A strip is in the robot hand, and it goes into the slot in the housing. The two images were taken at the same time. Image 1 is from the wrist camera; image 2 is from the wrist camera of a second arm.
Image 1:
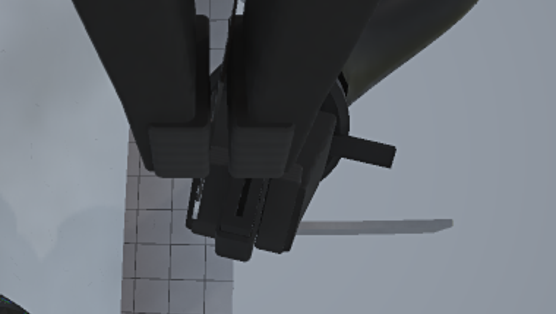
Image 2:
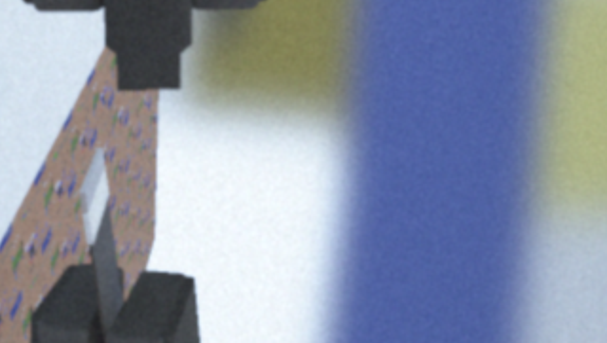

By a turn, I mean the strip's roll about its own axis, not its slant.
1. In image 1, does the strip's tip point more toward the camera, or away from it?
Away
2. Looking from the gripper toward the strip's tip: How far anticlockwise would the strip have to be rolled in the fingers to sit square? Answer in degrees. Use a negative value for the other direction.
9
